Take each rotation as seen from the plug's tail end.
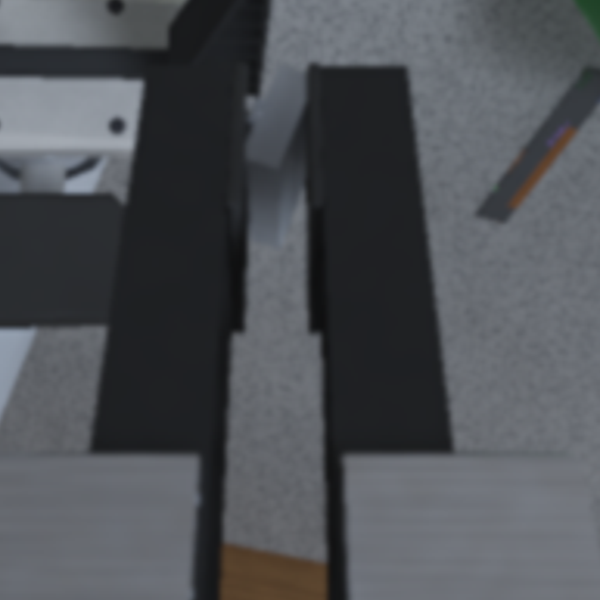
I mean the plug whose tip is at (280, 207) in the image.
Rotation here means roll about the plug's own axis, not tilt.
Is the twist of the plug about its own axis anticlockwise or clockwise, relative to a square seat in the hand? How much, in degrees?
clockwise, 19 degrees
